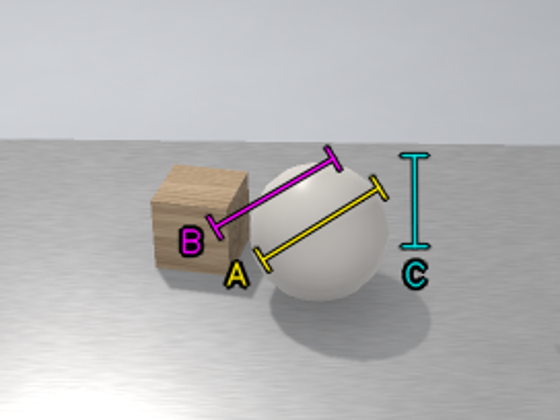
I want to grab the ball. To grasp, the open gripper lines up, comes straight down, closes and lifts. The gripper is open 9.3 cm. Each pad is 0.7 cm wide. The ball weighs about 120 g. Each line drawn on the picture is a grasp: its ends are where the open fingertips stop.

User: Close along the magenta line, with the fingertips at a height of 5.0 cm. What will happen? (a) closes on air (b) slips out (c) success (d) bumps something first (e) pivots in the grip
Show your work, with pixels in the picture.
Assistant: Open fingertips: (214, 227) and (333, 158)
Way in: clear.
The fingers overlap it by 1.1 cm from their tips.
They meet a corner or a slope.
That's too steep for friction to hold.
Answer: b
